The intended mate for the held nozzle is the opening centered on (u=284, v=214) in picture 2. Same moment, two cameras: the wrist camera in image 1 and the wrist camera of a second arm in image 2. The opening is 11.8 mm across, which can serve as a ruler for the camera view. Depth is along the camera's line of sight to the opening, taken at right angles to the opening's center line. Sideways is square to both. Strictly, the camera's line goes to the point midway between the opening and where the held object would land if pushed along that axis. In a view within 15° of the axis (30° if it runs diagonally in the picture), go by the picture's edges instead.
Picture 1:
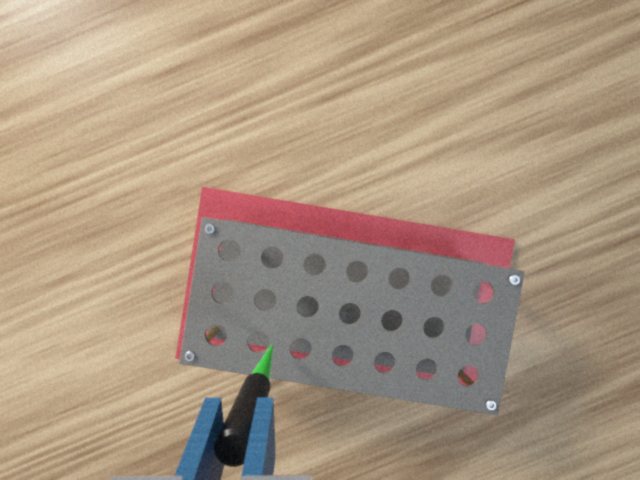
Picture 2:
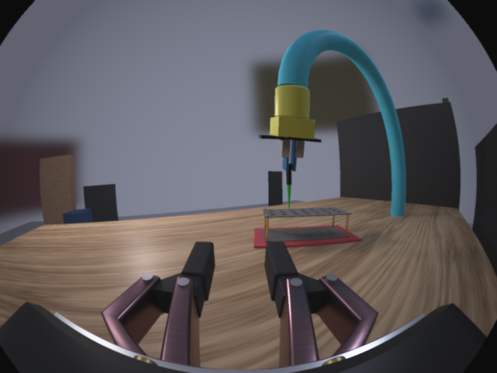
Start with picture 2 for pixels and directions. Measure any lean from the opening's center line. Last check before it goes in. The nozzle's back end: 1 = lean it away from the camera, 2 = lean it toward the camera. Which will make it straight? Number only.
2
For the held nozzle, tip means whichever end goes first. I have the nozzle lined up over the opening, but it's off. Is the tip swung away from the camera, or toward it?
Toward the camera.
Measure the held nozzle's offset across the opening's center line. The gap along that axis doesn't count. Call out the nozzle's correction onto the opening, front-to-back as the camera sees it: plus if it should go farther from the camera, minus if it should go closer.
-3.3 mm
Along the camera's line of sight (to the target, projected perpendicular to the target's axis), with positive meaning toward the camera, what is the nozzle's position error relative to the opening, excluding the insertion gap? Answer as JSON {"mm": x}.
{"mm": -3.3}
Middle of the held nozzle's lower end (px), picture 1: [271, 346]
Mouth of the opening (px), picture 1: [258, 342]
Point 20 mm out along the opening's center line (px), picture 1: [251, 355]
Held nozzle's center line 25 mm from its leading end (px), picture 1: [265, 364]
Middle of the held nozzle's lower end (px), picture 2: [288, 209]
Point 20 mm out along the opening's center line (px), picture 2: [284, 203]
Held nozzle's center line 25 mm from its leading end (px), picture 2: [289, 196]
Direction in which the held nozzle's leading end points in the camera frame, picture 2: [0.02, 1.00, 0.06]
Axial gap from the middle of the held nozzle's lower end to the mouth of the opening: 8.5 mm
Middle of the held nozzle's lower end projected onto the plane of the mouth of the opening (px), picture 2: [288, 213]
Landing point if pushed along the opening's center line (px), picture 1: [274, 341]
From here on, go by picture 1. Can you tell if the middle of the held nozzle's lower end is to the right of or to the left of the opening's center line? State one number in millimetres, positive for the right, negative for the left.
7.4
